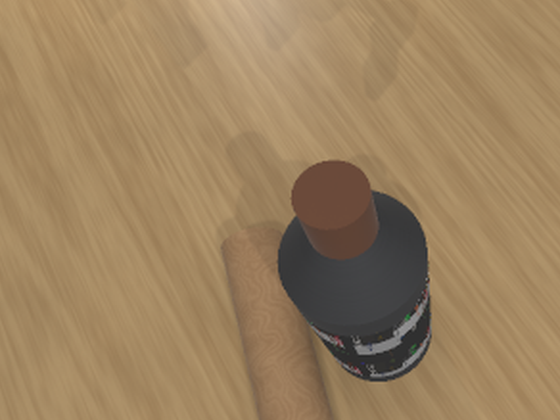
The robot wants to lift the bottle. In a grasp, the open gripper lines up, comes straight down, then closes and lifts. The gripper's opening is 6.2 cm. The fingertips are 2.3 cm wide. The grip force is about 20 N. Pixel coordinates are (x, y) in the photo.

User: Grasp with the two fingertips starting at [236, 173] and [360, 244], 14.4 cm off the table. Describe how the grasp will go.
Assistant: A finger hits the bottle on the way in.
